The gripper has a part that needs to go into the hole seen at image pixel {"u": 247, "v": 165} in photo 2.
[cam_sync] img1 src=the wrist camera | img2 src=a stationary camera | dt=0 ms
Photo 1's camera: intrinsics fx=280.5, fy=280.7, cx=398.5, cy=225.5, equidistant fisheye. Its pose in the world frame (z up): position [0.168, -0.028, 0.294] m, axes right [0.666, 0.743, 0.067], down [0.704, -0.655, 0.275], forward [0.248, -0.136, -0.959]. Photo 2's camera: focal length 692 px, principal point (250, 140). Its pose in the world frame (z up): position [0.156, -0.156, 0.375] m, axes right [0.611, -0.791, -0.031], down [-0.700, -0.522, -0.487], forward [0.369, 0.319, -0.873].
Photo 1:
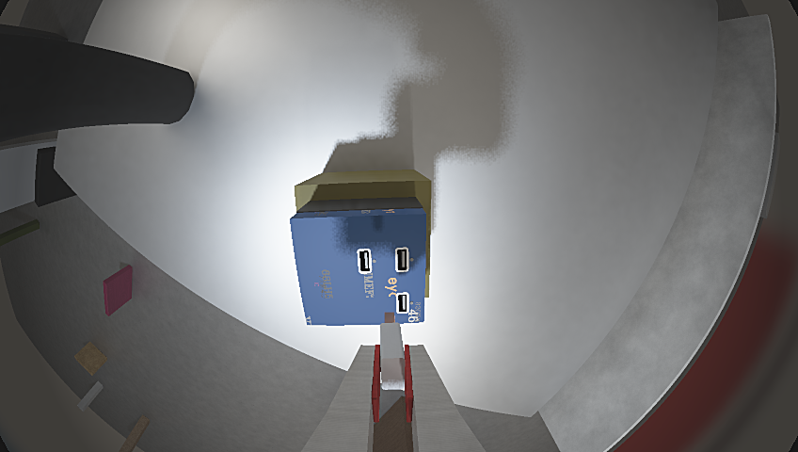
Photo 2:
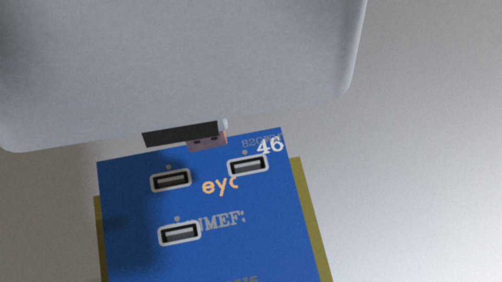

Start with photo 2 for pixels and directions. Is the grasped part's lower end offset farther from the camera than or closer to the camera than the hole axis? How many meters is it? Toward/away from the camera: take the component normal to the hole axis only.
Closer, 0.0099 m

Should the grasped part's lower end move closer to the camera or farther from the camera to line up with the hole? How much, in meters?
Farther, 0.0099 m

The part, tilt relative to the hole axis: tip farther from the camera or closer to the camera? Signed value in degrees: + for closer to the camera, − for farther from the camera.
0

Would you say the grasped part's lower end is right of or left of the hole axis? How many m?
Left, 0.0123 m

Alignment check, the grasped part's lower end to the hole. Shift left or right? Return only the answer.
Right

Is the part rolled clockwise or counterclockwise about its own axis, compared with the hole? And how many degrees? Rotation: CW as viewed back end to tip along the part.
Clockwise, 1°
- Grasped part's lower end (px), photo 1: (389, 323)
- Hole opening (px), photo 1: (402, 303)
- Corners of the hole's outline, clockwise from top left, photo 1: (398, 294), (406, 294), (407, 311), (398, 312)
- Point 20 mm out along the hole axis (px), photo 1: (405, 322)
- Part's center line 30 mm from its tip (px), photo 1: (392, 364)
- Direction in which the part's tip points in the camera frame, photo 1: [-0.07, -0.19, 0.98]
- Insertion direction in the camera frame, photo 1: [-0.07, -0.27, 0.96]
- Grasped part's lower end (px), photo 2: (207, 142)
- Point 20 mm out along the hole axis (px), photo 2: (245, 138)
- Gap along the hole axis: 0.0380 m
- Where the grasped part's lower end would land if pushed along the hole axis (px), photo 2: (216, 194)
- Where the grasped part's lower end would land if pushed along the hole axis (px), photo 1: (386, 284)
